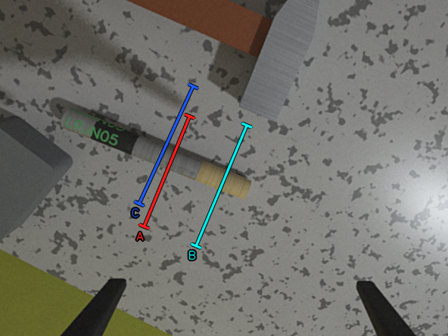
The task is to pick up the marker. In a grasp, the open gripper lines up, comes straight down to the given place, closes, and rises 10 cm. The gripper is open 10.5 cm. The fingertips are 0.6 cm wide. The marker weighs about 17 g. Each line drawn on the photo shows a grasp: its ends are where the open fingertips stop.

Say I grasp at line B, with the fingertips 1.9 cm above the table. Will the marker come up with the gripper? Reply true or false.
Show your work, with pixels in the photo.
Open fingertips: (196, 245) and (246, 125)
Way in: clear.
Between the pads: nothing. They close 0.3 cm short of it.
Answer: false
